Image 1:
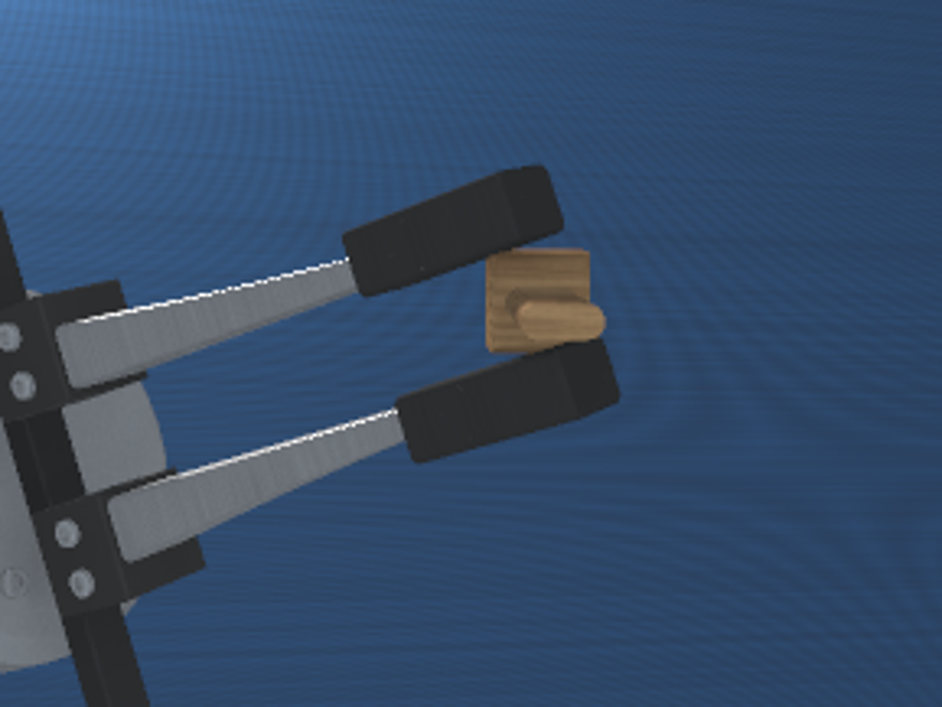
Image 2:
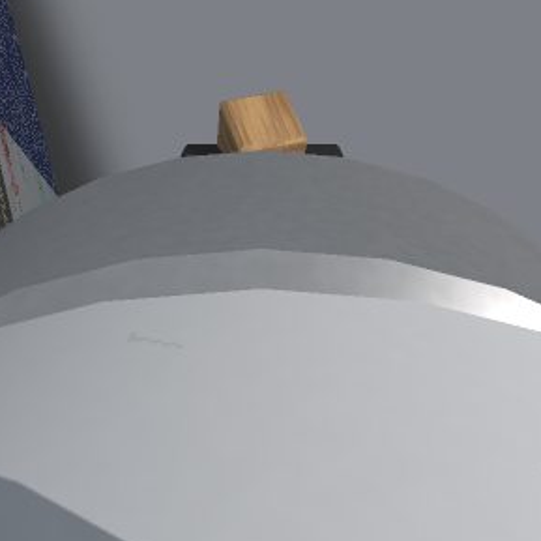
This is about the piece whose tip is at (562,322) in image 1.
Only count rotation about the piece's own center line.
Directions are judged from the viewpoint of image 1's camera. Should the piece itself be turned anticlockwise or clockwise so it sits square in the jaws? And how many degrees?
18° anticlockwise

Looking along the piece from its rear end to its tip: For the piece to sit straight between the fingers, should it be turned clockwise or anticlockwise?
clockwise

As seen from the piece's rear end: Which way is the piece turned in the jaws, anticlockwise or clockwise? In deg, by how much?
18° anticlockwise

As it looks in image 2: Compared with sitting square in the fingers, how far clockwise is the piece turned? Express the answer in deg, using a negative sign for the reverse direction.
-18
